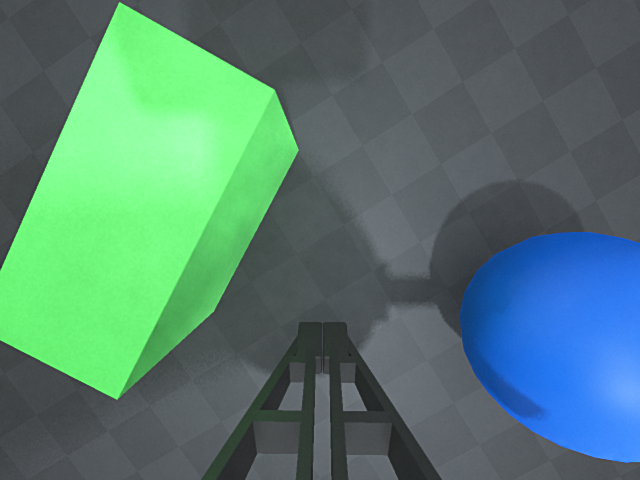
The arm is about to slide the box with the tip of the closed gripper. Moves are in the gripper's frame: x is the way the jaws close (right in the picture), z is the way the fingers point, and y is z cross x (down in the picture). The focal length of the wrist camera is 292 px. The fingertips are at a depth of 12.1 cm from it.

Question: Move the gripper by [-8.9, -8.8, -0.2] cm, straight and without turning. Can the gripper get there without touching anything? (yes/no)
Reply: no
